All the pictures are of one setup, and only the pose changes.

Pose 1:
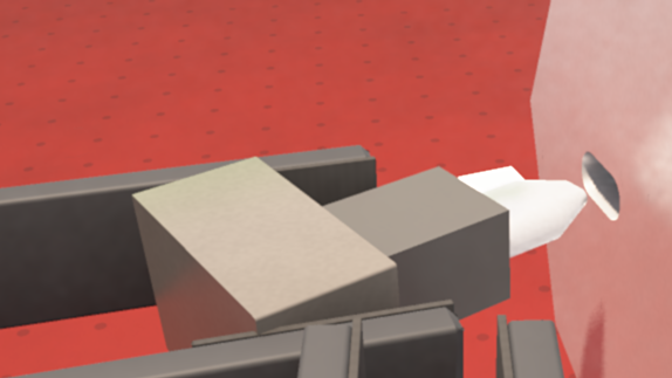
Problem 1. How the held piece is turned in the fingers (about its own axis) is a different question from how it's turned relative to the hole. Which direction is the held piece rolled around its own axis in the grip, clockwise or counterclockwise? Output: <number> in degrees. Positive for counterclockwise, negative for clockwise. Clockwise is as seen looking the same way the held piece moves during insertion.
0
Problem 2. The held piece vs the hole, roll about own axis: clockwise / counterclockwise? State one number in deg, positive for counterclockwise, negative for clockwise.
1
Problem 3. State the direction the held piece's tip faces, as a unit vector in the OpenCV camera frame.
[0.82, -0.34, 0.47]
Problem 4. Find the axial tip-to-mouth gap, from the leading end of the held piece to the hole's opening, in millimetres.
6.0 mm

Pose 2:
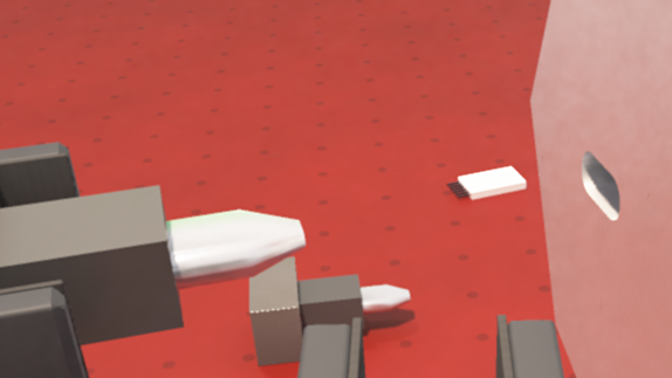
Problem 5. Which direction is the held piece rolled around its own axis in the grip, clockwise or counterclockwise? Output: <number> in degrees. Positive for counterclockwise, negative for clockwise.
0
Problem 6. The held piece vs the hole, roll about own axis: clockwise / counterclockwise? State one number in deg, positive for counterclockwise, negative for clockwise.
0
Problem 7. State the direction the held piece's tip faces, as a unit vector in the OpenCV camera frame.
[0.96, -0.17, 0.22]
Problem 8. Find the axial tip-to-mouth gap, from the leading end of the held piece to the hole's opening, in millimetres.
44.1 mm

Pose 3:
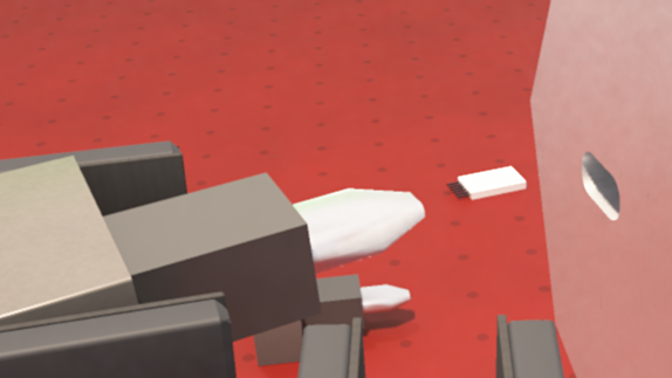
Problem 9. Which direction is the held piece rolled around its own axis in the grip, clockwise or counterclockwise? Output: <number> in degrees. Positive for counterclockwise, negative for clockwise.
0
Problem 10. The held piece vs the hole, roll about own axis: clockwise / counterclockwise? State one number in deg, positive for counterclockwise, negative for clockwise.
0
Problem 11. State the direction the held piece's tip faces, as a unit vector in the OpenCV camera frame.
[0.89, -0.30, 0.35]
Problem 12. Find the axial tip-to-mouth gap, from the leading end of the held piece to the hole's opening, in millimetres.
28.9 mm

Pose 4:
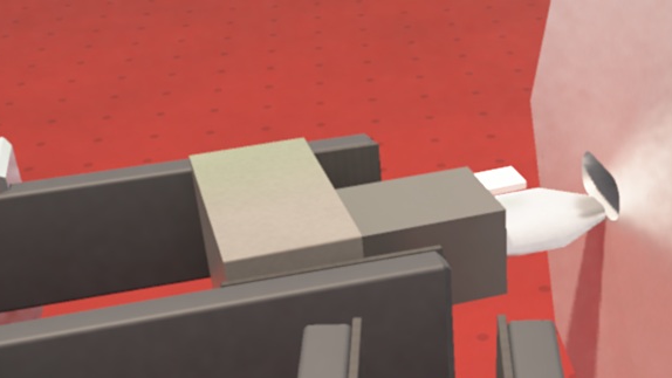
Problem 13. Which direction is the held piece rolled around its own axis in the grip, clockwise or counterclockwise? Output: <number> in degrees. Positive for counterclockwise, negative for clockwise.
0
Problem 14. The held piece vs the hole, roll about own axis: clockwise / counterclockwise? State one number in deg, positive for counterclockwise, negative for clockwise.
3
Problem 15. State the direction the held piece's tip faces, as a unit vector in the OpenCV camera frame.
[0.94, -0.20, 0.26]
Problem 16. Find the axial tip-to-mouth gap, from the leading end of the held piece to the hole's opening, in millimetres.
0.3 mm

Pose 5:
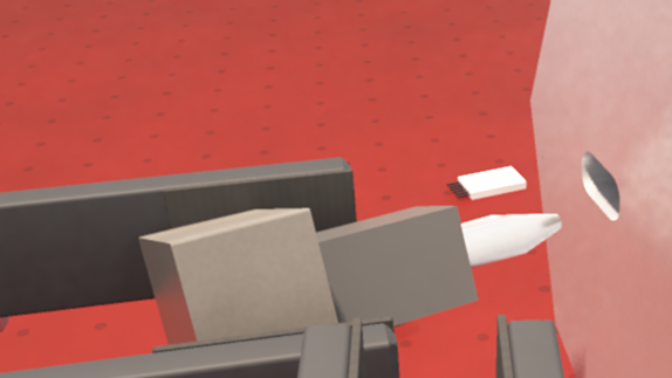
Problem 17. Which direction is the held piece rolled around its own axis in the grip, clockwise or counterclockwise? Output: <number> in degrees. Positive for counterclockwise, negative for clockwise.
26
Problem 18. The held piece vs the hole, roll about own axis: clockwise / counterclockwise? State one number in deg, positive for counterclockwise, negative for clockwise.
26
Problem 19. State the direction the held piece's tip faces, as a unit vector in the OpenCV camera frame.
[0.90, -0.27, 0.36]
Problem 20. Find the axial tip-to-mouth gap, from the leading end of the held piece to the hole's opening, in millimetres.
7.2 mm

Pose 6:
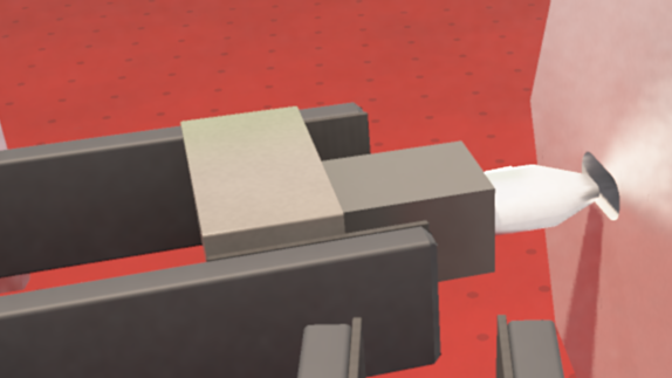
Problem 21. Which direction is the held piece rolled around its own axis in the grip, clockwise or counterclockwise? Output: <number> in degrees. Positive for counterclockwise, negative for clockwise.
0
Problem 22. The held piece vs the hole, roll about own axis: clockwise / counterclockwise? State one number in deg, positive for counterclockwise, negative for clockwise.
0
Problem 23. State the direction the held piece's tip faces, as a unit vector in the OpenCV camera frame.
[0.96, -0.17, 0.23]
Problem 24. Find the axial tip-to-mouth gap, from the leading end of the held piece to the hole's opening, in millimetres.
1.3 mm

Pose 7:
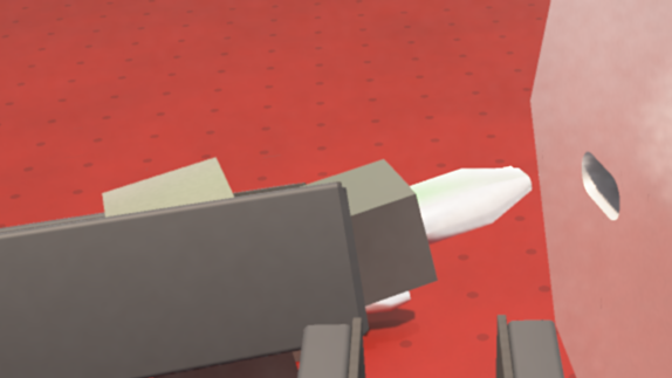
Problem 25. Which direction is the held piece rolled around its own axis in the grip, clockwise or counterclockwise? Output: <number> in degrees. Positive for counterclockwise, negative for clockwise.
-19
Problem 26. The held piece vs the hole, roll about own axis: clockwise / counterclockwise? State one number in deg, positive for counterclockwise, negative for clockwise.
7
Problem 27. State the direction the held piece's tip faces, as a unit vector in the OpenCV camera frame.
[0.92, -0.33, 0.20]
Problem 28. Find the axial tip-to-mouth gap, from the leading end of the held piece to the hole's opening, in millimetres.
11.7 mm

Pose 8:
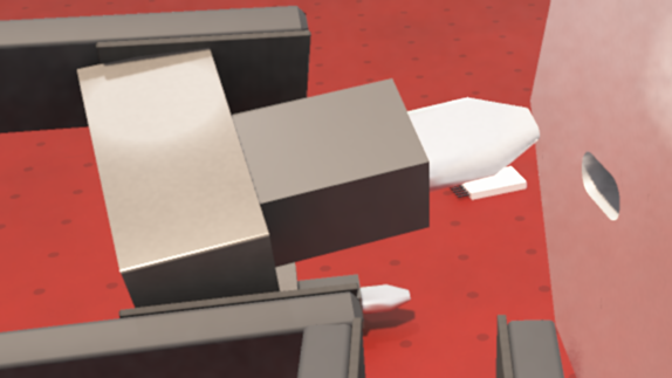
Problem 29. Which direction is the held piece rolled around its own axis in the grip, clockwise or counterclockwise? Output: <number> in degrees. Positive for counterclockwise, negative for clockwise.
10
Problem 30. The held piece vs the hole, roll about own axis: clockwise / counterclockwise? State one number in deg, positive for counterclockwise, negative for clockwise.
-21
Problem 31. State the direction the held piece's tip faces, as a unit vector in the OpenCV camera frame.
[0.94, -0.26, 0.21]
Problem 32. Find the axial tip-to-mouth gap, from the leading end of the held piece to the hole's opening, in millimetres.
11.1 mm
